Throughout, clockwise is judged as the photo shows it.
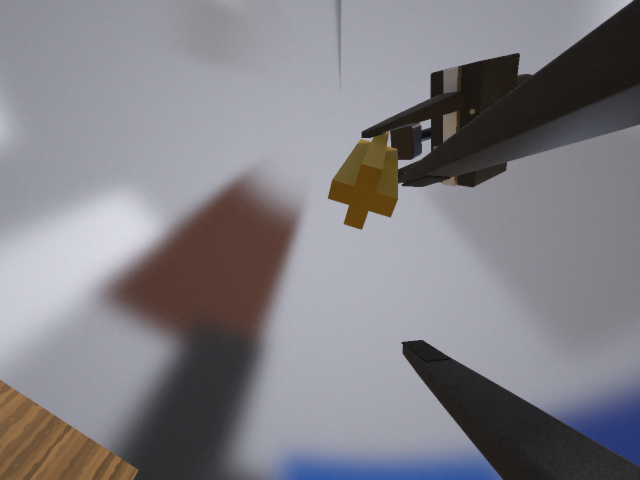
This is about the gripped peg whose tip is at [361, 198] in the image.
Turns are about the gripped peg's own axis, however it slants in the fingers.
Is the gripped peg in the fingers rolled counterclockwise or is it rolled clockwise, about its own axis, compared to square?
Clockwise
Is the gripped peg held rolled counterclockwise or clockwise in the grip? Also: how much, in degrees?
Clockwise, 24°
